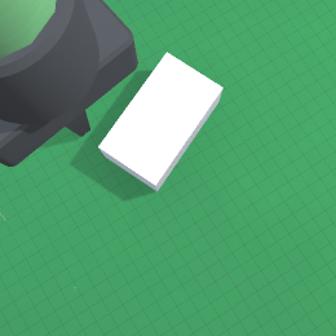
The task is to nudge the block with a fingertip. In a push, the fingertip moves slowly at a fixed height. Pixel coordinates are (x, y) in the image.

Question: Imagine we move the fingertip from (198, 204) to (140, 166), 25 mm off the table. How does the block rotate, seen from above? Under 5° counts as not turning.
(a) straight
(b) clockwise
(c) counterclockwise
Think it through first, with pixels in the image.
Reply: In the image, it goes mostly left.
The center of mass is at (162, 123).
The push's line passes below the center of mass.
Pushing left, below the center of mass, turns it clockwise.
Answer: b
